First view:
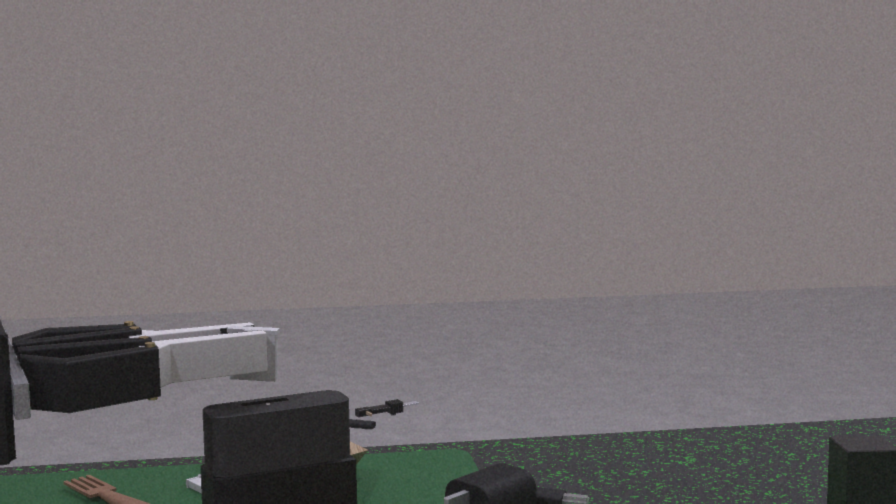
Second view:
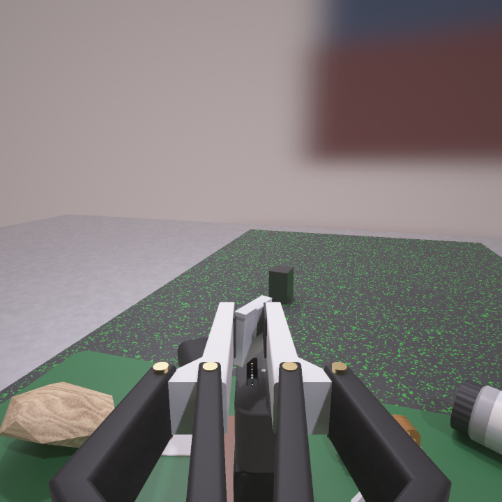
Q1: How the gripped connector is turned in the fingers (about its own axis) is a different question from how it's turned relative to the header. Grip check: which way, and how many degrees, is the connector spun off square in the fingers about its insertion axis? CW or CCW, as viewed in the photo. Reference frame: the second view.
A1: CW 30.8°

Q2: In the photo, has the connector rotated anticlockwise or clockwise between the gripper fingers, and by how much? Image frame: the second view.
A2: It has rotated 30.8° clockwise between the fingers.

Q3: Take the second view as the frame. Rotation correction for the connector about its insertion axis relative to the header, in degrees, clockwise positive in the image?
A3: -30.8

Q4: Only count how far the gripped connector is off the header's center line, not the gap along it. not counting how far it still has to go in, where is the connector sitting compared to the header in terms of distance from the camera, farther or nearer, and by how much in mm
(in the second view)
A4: nearer, 5.0 mm

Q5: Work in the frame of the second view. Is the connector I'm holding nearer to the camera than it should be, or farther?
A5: It's nearer than it should be.

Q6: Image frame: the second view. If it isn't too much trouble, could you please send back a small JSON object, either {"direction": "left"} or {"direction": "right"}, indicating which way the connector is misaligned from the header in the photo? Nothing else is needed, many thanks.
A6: {"direction": "left"}

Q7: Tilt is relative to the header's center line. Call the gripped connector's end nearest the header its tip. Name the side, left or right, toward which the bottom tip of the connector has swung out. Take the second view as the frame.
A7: left

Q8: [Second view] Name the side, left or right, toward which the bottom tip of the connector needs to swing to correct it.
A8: right
